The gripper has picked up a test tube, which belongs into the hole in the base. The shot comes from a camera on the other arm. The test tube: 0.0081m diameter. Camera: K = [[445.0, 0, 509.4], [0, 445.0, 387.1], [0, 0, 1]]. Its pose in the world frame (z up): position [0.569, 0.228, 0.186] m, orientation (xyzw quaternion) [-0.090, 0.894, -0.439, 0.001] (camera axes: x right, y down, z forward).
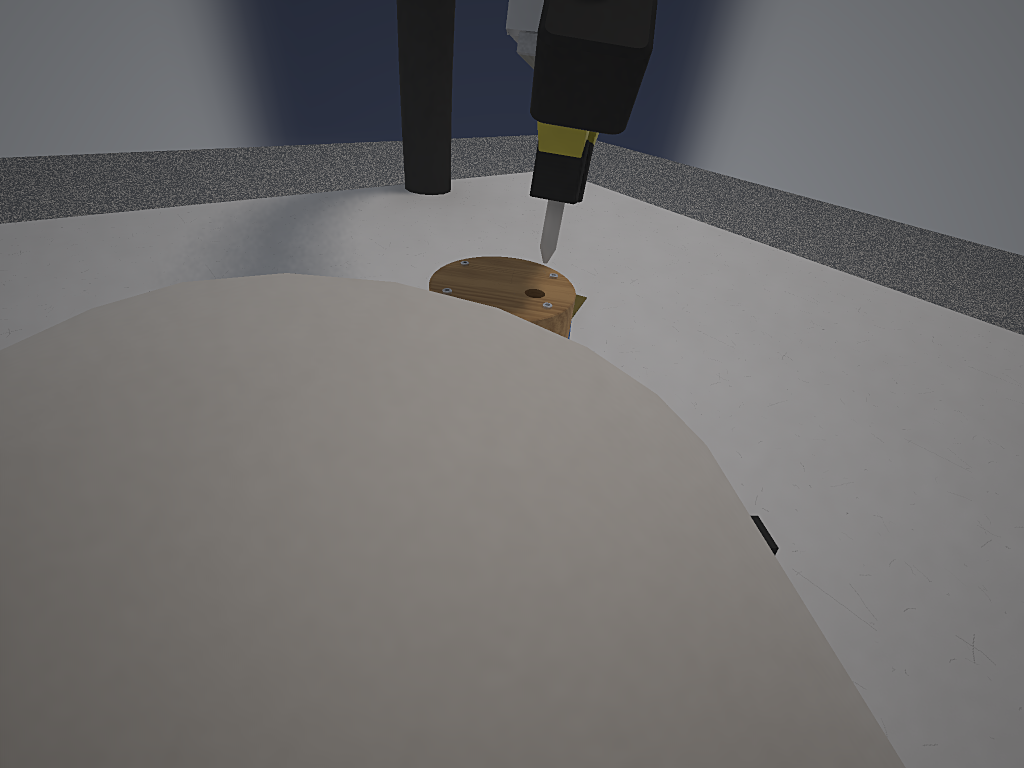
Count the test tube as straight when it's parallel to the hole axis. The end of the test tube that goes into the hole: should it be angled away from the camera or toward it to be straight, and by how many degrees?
Away from the camera, 11.0°
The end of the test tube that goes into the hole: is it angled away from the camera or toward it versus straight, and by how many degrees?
Toward the camera, 11.0°
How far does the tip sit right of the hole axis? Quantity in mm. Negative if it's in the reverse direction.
+3.2
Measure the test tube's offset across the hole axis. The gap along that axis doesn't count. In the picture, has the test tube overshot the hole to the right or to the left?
It has overshot to the right.
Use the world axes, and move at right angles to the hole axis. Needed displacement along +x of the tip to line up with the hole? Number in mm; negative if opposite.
+3.2
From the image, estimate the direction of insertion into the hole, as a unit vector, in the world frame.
[0.00, 0.00, -1.00]
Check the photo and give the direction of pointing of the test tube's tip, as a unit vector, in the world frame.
[0.04, 0.19, -0.98]
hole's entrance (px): (534, 293)
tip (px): (545, 263)
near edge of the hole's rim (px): (534, 298)
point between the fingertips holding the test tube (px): (556, 199)
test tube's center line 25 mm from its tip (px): (554, 210)
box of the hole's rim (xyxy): [524, 288, 545, 298]
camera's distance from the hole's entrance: 24.0 cm
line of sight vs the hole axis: 64.3°
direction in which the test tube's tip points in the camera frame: [-0.15, 0.88, 0.45]
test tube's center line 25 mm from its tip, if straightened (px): (551, 211)
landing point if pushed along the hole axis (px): (540, 294)
